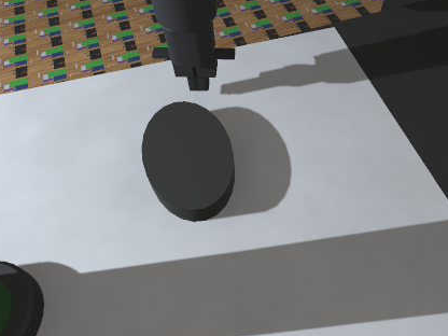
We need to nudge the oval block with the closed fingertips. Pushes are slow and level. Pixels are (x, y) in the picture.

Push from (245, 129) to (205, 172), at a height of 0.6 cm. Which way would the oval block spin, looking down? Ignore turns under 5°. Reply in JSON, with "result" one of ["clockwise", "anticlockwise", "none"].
{"result": "clockwise"}
